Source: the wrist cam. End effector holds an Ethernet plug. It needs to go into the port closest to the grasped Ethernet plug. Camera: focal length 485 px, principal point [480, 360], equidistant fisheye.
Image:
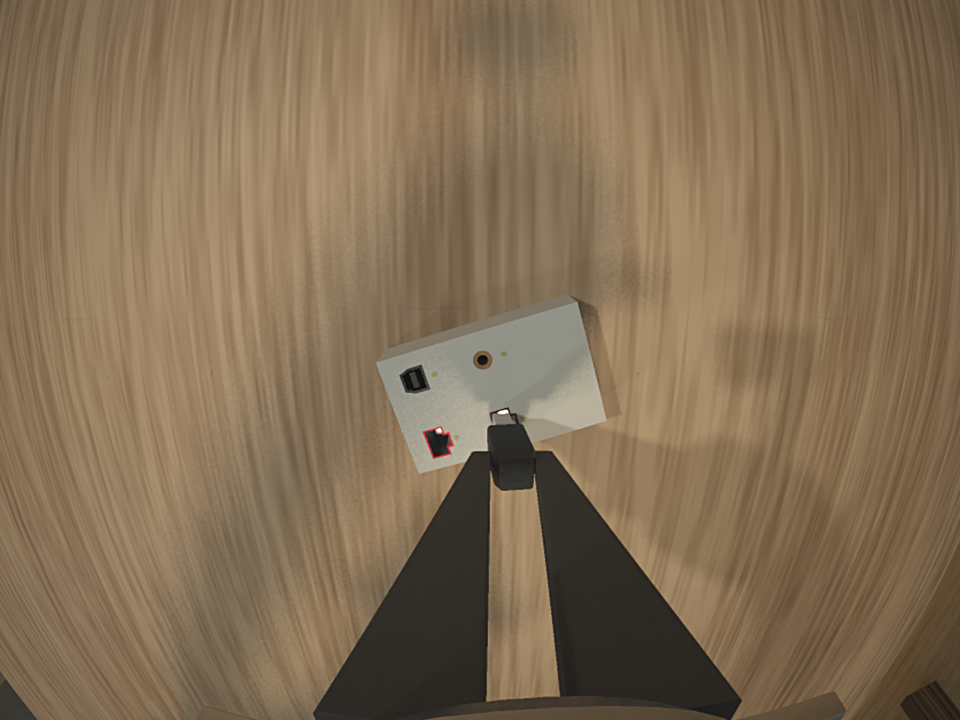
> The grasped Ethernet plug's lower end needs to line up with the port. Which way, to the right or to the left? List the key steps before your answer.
Tip at [500, 426], port at [503, 424]
Gap along the axis ≈ 3.2 mm
Pushed straight in, it lands at [500, 423]
Its miss has a component of 2.8 px to the left
Scale that way ≈ 2.45 px/mm
Offset = 2.8 / 2.45 = 1.1 mm
Final answer: Right
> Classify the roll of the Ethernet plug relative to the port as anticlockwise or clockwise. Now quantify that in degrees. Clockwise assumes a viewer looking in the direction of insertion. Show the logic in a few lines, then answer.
Across its tip, its midline runs from [489, 427] to [511, 426]
Matched to the port, that would run from [490, 430] to [511, 423]
So it's rolled about 17° clockwise
Final answer: 17° clockwise
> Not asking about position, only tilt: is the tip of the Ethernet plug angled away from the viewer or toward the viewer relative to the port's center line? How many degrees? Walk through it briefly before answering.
If it were straight, the Ethernet plug would be seen about 23° from end-on
It's seen about 22° from end-on
Its back end leans 23 - 22 = 1° toward the viewer, so its tip points away from the viewer
Final answer: 1° away
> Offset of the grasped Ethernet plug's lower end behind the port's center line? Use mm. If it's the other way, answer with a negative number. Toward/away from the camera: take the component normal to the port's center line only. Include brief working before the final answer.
Tip at [500, 426], port at [503, 424]
Gap along the axis ≈ 3.2 mm
Pushed straight in, it lands at [500, 423]
Its miss has a component of 1.2 px toward the viewer
Scale that way ≈ 2.24 px/mm
Offset = 1.2 / 2.24 = 0.5 mm
Final answer: -0.5
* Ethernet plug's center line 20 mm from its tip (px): [507, 446]
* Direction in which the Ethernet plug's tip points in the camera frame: [-0.08, -0.23, 0.97]
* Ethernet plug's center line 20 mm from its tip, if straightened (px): [502, 448]
